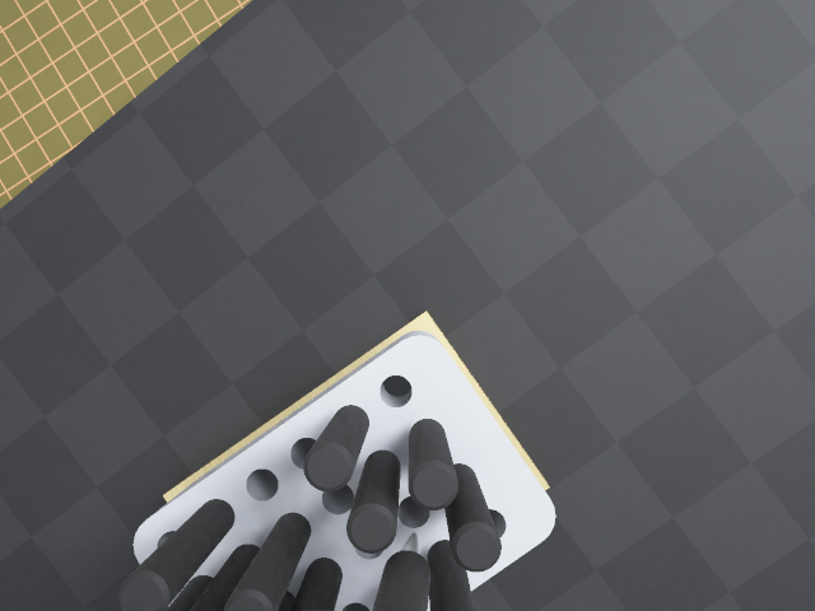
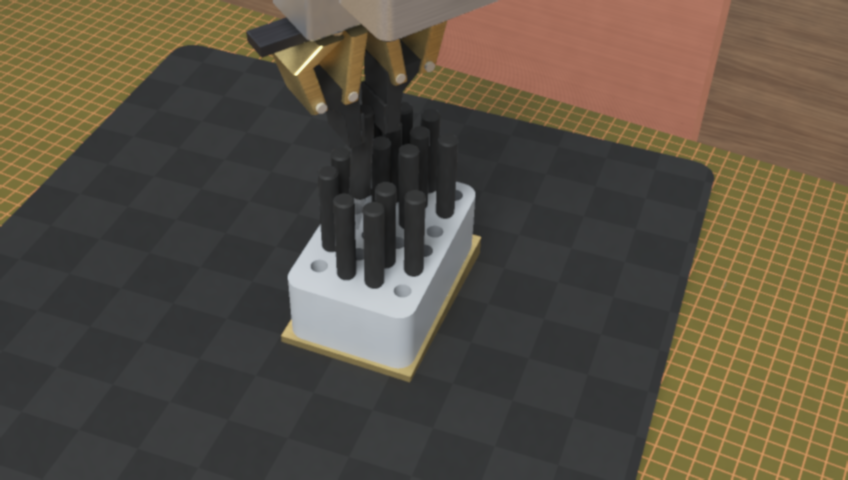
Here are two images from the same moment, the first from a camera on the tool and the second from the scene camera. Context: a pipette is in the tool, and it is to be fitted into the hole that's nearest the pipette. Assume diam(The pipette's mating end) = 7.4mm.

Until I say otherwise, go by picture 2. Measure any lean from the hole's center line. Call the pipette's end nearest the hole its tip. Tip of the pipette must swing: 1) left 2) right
2
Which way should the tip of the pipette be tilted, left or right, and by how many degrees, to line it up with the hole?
Right, 3 degrees
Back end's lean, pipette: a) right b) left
a
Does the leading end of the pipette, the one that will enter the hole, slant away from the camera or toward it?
toward
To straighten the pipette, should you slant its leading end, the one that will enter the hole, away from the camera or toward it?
away
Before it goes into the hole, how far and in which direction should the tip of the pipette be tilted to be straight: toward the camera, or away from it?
2° away from the camera
